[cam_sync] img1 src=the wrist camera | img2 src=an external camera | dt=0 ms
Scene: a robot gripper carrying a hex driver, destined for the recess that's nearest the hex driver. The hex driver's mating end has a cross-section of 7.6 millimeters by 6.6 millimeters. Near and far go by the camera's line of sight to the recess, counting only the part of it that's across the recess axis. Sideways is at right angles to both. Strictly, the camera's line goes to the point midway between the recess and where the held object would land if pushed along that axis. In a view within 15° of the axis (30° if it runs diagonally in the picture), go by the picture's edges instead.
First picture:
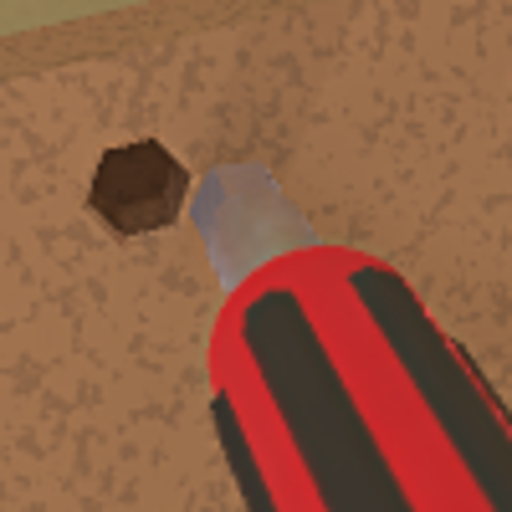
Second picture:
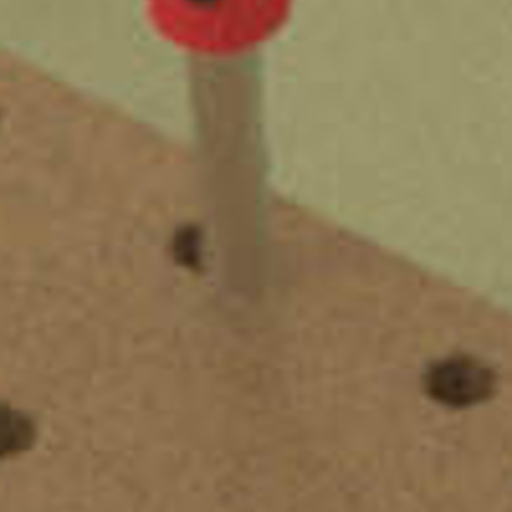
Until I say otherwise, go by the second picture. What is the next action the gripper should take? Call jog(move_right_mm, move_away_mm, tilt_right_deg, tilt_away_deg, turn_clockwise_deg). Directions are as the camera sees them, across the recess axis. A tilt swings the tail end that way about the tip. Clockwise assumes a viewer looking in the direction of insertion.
jog(-3.6, 6.3, 0, 0, -9)
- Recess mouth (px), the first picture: (140, 190)
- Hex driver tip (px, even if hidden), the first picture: (238, 204)
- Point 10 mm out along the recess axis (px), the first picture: (155, 225)
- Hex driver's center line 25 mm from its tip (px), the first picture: (290, 299)
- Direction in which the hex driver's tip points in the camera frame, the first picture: [-0.24, -0.26, 0.94]
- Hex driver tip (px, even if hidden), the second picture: (239, 266)
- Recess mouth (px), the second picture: (203, 242)
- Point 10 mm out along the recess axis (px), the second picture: (198, 175)
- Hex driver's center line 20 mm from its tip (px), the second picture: (229, 128)
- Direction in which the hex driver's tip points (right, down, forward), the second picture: [0.08, 0.76, 0.65]
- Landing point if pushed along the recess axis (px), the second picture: (240, 281)
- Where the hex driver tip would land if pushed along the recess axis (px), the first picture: (234, 196)
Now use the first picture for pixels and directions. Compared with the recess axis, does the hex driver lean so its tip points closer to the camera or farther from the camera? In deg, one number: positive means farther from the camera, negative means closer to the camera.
0
